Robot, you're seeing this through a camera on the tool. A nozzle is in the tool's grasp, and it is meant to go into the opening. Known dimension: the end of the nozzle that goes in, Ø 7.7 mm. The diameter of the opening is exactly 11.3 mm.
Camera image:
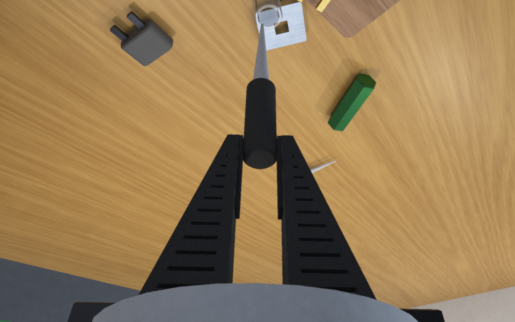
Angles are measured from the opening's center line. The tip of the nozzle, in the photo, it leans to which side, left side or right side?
right

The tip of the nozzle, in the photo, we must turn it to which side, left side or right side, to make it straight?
left

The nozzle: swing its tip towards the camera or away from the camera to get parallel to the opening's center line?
Towards

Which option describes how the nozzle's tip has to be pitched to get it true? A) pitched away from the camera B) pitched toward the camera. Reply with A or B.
B

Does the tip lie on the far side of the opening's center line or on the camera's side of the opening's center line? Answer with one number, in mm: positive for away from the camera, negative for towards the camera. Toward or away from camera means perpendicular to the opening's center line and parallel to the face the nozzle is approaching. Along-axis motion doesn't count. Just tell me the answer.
-0.9

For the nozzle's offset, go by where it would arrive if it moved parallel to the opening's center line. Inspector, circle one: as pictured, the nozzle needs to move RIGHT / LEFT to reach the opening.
Right

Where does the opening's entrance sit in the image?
[268, 17]

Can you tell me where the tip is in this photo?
[262, 25]

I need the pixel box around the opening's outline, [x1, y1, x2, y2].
[257, 7, 279, 26]

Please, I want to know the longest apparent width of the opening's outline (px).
22 px

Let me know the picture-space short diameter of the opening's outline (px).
19 px

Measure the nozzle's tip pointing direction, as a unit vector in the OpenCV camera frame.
[0.02, -0.76, 0.65]

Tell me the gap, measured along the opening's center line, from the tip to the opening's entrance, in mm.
6.5 mm

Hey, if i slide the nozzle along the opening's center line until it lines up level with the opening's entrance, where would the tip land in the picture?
[261, 17]

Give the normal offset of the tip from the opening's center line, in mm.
4.0 mm
